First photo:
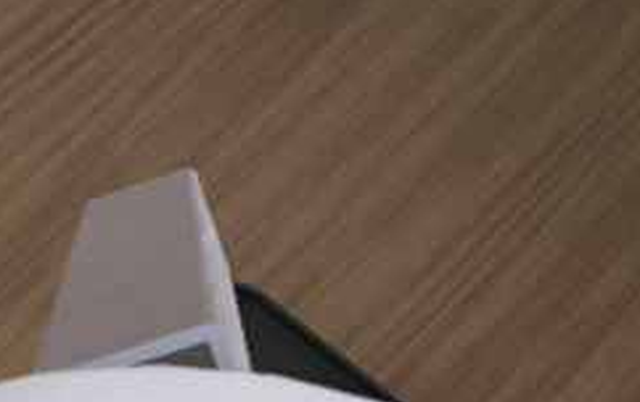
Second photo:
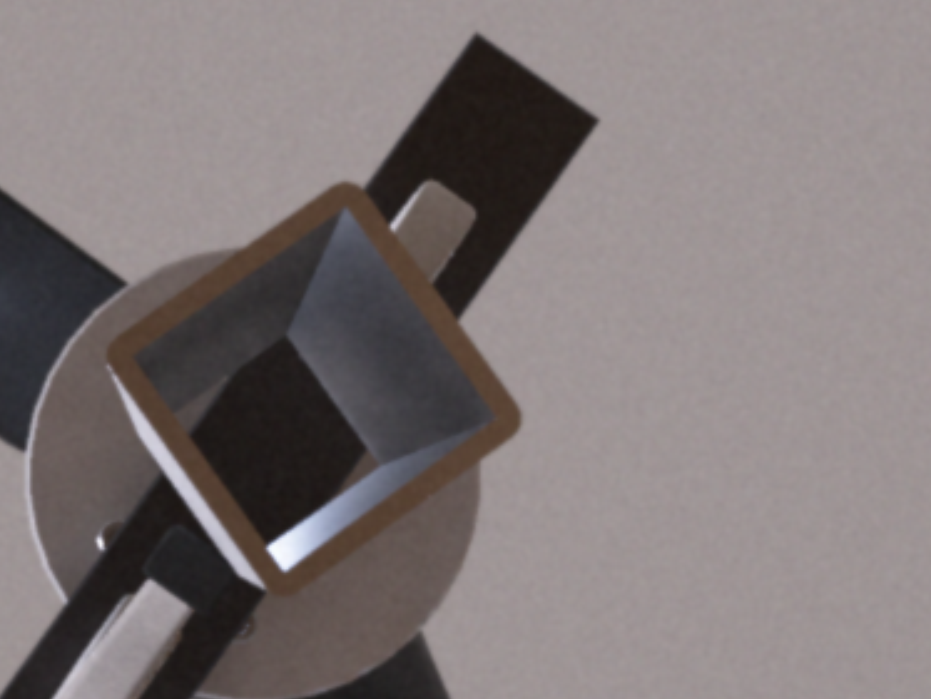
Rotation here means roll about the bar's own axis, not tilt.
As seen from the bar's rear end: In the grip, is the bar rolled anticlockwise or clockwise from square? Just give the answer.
Anticlockwise
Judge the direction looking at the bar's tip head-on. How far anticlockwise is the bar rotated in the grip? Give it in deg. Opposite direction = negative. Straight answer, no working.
-19
